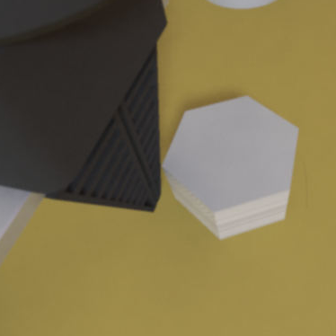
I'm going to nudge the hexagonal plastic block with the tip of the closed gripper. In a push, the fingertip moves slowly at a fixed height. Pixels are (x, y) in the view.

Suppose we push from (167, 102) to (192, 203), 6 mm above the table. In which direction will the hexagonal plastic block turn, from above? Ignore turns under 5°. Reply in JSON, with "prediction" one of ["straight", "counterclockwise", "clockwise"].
{"prediction": "counterclockwise"}
